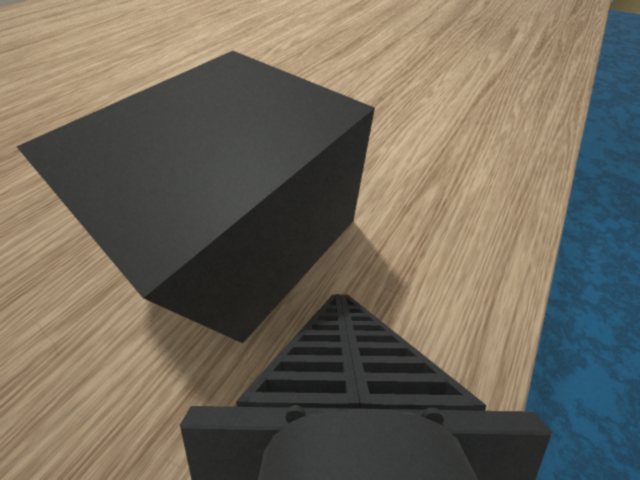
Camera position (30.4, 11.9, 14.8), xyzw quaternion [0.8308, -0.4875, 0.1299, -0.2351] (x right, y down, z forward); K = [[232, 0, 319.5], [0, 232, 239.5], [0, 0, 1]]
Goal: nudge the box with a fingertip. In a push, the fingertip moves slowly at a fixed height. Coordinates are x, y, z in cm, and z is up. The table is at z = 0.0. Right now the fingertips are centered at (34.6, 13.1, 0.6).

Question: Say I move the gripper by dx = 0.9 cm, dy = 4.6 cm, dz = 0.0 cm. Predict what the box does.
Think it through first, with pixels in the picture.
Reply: The push goes from (340, 298) to (286, 256).
In the picture, it goes mostly left.
The center of mass is at (237, 195). Projected to the push's height, it's at (254, 230).
The push's line passes through the center of mass.
Pushing left, through the center of mass, slides it with almost no turn.
Answer: It slides along with almost no turn.
